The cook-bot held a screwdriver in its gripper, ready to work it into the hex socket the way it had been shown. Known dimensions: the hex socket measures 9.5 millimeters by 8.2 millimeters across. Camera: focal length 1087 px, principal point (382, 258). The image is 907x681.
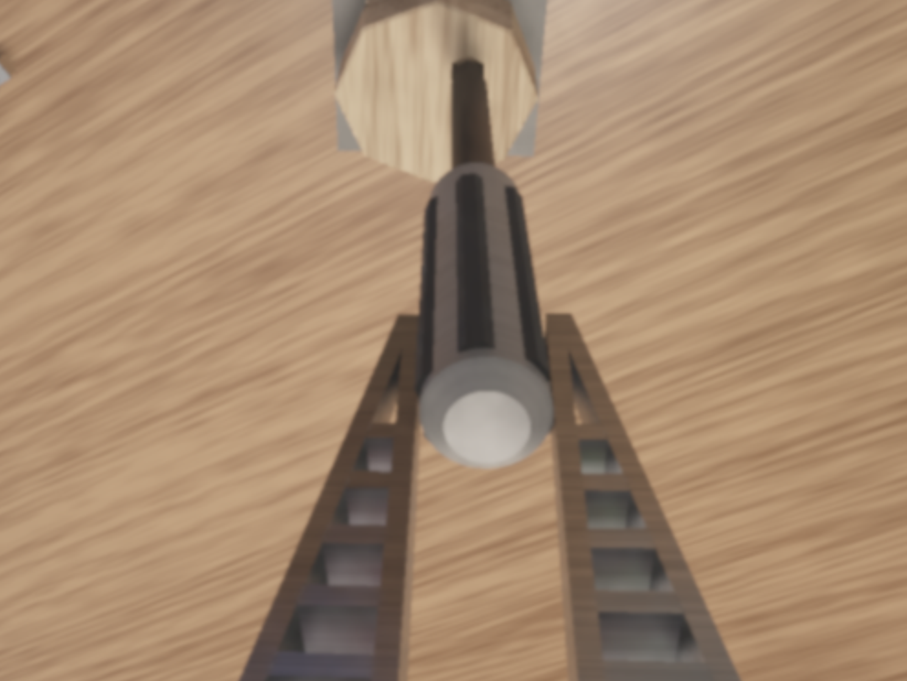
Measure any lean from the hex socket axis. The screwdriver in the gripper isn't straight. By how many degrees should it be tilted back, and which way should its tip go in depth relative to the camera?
11°, tip toward the camera

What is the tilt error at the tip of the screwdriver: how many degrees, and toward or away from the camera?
11° away from the camera

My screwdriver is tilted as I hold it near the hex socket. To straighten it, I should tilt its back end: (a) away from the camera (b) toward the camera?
a
